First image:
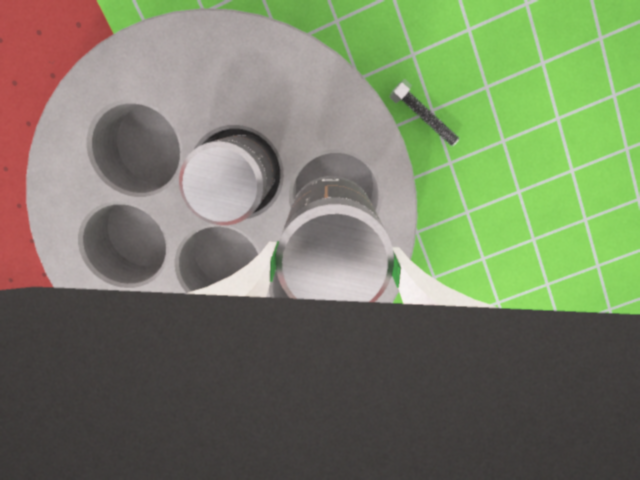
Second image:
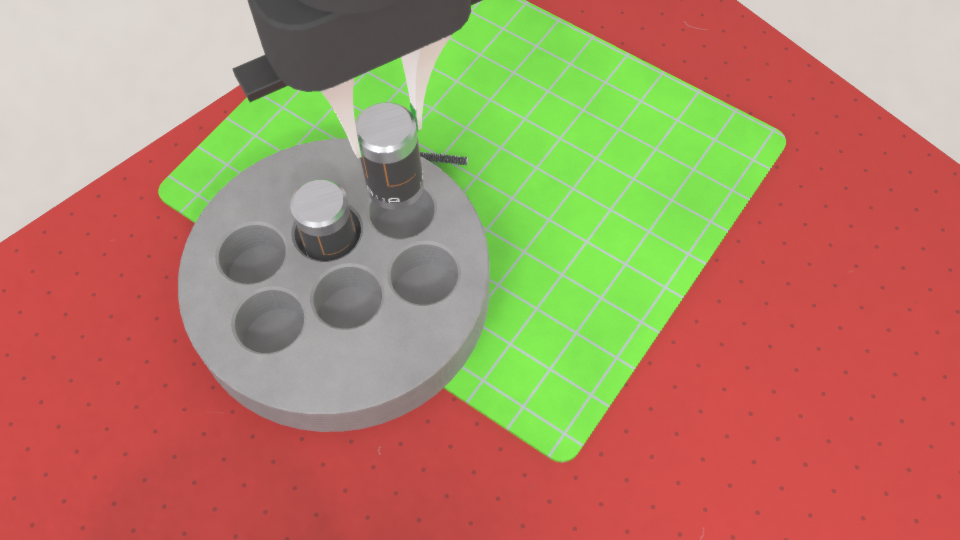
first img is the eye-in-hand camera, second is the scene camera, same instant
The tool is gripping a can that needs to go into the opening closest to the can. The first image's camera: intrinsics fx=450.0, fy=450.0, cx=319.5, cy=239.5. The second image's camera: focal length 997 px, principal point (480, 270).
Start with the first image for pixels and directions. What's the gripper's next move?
It's lined up and straight, so slide it straight in.
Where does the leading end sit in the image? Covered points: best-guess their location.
(331, 215)
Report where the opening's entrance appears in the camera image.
(335, 197)
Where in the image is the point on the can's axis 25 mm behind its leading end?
(332, 232)
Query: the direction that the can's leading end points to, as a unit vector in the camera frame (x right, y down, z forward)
[0.01, -0.27, 0.96]
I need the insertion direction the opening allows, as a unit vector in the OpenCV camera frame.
[0.01, -0.28, 0.96]
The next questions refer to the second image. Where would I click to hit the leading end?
(395, 187)
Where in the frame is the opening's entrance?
(401, 208)
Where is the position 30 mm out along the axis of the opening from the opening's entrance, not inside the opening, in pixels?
(396, 180)
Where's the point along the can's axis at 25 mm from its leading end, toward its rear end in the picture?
(391, 162)
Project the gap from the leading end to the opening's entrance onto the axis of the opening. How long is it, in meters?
0.0278 m
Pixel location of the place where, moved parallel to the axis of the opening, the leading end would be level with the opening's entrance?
(400, 212)
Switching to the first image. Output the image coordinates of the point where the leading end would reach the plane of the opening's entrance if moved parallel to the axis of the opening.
(330, 202)
